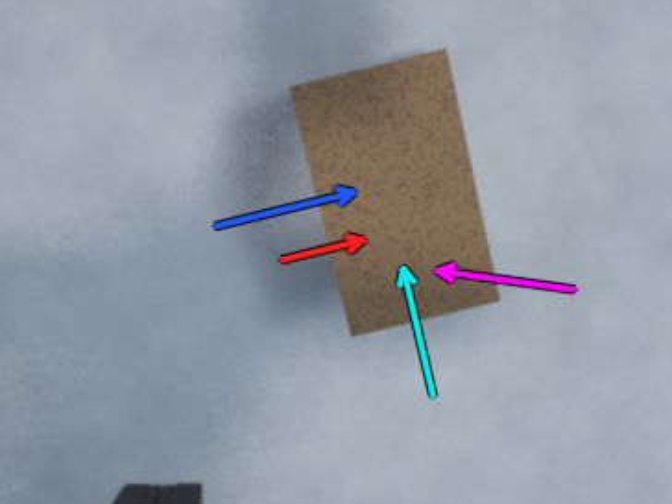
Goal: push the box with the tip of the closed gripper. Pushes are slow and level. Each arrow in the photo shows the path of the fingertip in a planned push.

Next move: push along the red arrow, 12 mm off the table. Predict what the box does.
It slides, and turns counterclockwise by about 30° (seen from above).
